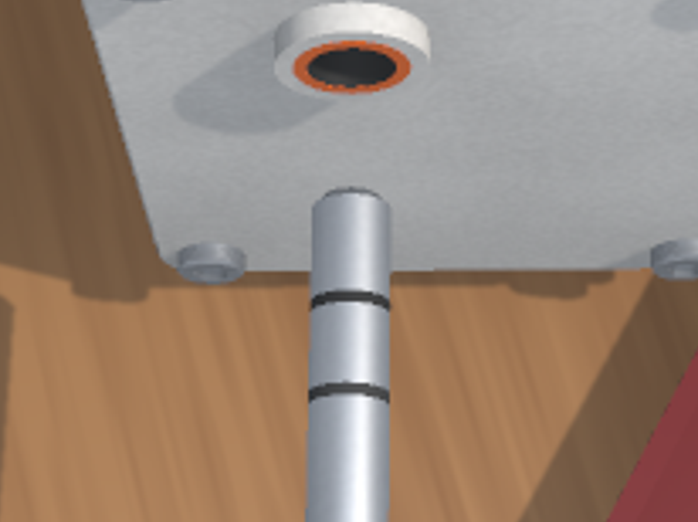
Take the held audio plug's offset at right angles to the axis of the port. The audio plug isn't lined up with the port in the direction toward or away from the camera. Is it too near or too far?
Too far

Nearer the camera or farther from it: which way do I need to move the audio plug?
Nearer the camera.

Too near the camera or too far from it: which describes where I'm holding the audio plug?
Too far from it.
